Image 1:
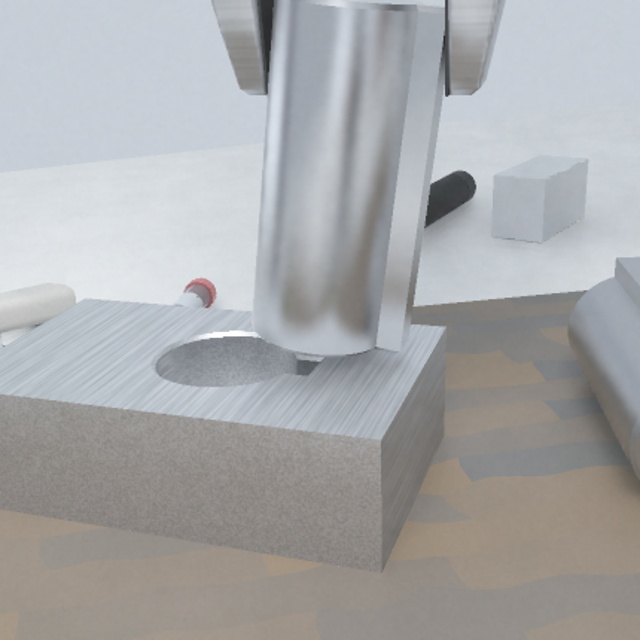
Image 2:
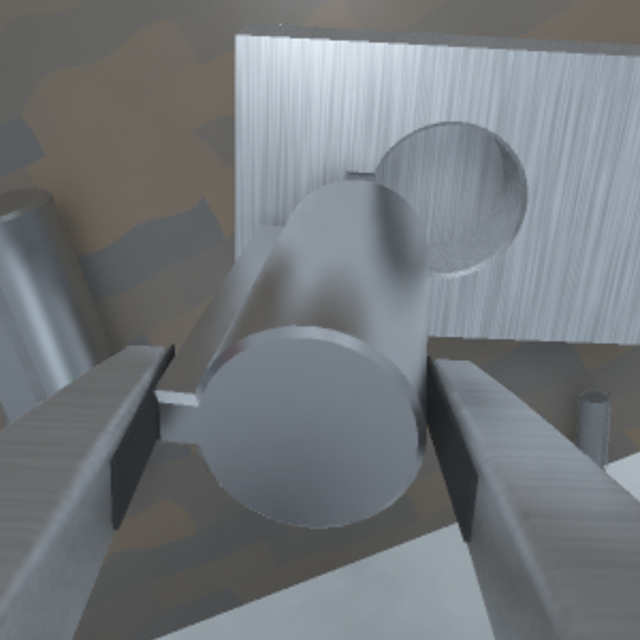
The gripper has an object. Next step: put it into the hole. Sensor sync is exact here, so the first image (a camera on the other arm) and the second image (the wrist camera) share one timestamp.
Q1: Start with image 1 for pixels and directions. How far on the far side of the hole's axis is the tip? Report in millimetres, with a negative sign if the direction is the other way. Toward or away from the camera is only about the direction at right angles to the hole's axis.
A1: 2.2

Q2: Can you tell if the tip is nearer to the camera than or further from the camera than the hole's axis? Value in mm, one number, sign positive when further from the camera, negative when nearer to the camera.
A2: 2.2

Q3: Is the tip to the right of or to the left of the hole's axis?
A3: Right

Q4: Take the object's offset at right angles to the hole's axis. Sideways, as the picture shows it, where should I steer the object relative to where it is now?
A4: Further left

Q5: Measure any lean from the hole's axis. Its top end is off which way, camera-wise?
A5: Toward the camera.

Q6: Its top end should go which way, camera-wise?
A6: Away from the camera.

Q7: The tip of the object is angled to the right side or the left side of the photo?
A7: It is angled to the left side.
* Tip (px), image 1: (318, 331)
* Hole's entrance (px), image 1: (225, 357)
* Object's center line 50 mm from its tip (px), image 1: (337, 135)
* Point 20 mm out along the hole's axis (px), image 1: (220, 282)
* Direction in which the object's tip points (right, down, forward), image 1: [-0.08, 0.91, 0.41]
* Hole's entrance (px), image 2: (447, 203)
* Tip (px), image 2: (354, 249)
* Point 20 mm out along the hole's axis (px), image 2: (461, 230)
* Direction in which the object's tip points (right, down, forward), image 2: [0.11, -0.43, 0.90]
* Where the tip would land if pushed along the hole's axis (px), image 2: (354, 243)
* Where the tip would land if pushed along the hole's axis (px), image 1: (318, 349)

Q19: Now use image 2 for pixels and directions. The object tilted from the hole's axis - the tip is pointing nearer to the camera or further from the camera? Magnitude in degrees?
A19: Further, 3°

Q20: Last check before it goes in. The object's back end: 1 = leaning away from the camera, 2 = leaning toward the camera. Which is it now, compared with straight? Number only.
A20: 2
